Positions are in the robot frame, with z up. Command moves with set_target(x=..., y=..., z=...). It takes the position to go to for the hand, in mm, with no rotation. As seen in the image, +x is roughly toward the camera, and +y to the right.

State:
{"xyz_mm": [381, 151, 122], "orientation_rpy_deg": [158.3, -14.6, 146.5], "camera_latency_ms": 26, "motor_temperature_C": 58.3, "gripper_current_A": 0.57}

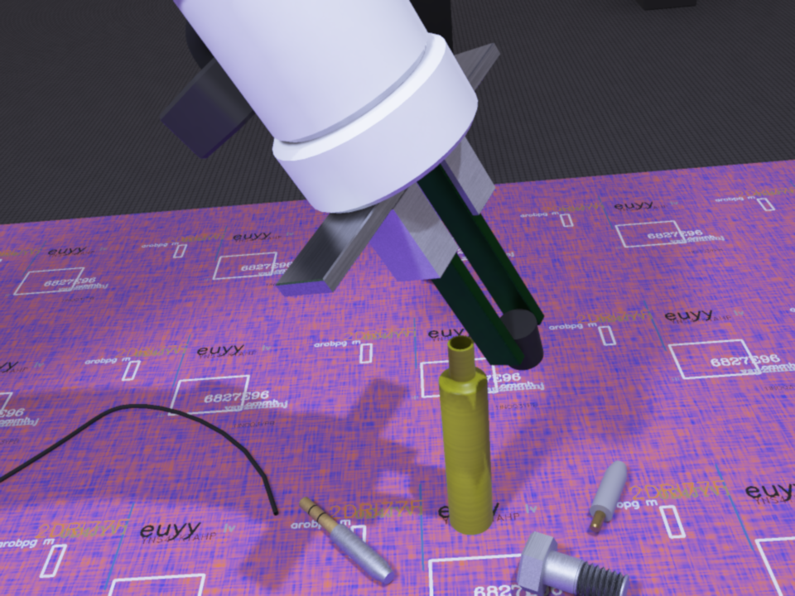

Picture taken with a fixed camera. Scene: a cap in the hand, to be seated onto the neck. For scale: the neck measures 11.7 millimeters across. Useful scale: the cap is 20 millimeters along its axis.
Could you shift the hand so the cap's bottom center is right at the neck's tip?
set_target(x=363, y=126, z=119)

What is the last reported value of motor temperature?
58.3 C
